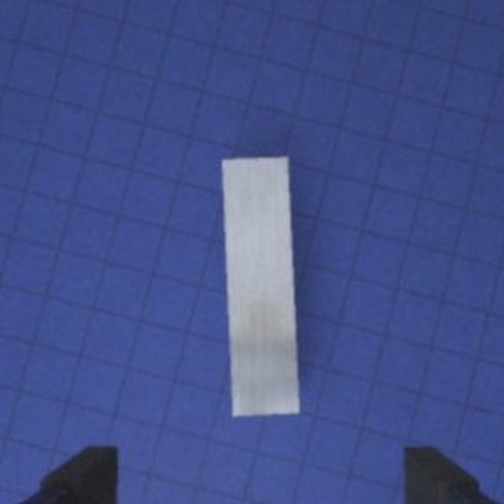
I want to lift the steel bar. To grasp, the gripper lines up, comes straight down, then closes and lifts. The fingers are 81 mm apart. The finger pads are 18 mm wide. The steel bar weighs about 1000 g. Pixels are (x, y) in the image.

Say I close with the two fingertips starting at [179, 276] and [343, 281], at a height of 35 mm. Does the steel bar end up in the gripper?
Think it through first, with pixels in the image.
Way in: clear.
Between the pads: nothing. They close 5 mm short of it.
Answer: No
